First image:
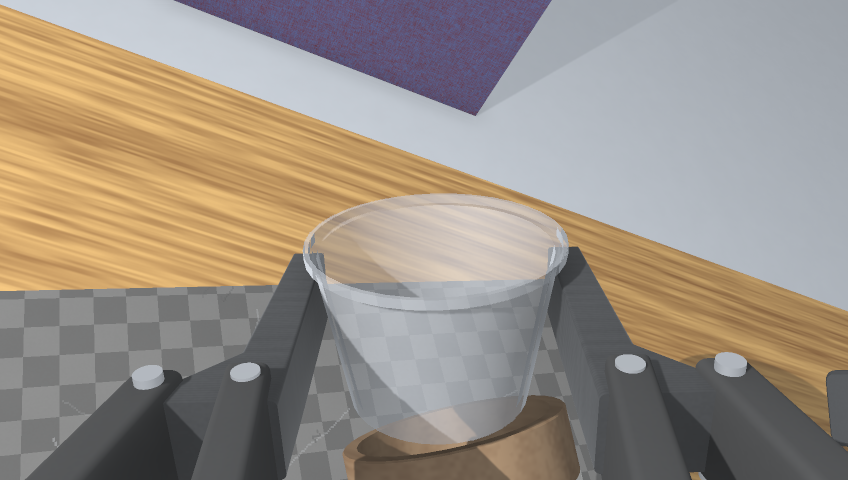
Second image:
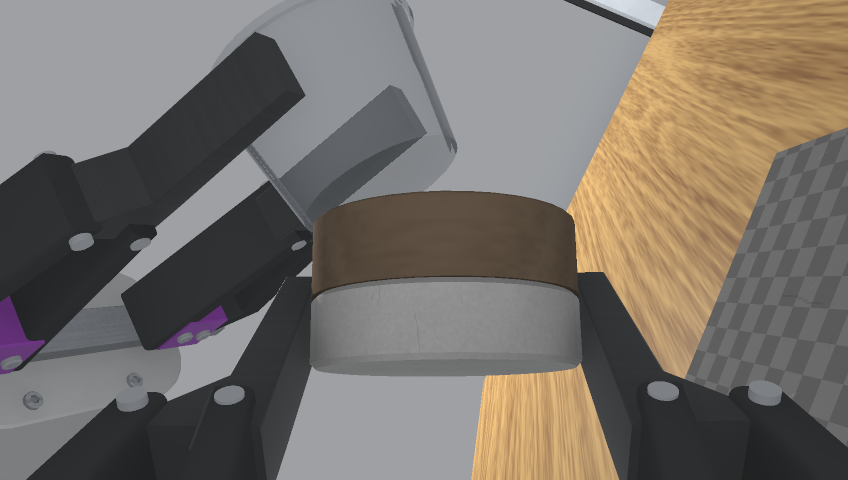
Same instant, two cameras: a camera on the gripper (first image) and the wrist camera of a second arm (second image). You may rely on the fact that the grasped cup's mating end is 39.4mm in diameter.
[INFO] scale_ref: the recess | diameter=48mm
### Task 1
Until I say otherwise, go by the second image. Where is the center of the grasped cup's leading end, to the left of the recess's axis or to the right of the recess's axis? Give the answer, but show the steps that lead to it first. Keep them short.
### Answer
Leading end at x=382, y=187, recess at x=443, y=228
Gap along the axis ≈ 11.8 mm
Pushed straight in, it lands at x=382, y=237
Its miss has a component of 61.3 px to the left
Scale that way ≈ 4.55 px/mm
Offset = 61.3 / 4.55 = 13.5 mm
Answer: Left
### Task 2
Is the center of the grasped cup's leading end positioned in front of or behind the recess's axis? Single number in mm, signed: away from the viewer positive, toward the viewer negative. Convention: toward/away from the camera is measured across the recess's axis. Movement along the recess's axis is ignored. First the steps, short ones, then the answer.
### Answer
The second image: leading end at x=382, y=187, recess at x=443, y=228
The first image: leading end at x=439, y=387, recess at x=453, y=425
Let g be the gap along the axis, d the offset away from the second image's camera, and s the offset to the right in the second image
s ≈ -13.5 mm
In the second image it looks 9.6 mm out along the axis: 0.97 g - 0.25 d - 0.01 s = 9.6
In the first image it looks -1.2 mm across the axis (right is positive): -0.89 d - 0.45 s = -1.2
Solving: g = 11.9 mm, d = 8.2 mm
Answer: 8.2
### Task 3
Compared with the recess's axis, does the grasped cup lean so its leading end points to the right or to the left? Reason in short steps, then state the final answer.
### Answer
Leading end at x=382, y=187
30 mm back along its center line: x=324, y=83
If it were straight, that would be at x=382, y=66
The difference has a component of 59.3 px to the left
At about 4.2 px/mm, that's 59.3 / 4.2 = 14.1 mm
Its back end leans asin(14.1 / 30) = 28° that way, so its leading end points to the right
Answer: Right
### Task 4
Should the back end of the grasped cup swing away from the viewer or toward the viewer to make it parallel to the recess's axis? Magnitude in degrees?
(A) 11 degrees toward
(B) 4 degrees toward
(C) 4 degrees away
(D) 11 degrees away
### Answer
B
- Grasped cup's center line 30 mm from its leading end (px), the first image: x=435, y=266
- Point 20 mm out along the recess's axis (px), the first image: x=435, y=344
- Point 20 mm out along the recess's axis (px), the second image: x=442, y=140
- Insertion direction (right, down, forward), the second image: [0.01, 0.97, -0.23]
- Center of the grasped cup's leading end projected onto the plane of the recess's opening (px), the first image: x=450, y=439
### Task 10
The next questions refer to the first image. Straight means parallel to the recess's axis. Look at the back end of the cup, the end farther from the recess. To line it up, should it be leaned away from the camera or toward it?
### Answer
Away
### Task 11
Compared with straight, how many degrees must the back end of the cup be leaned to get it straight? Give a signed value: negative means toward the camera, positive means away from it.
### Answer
+27°
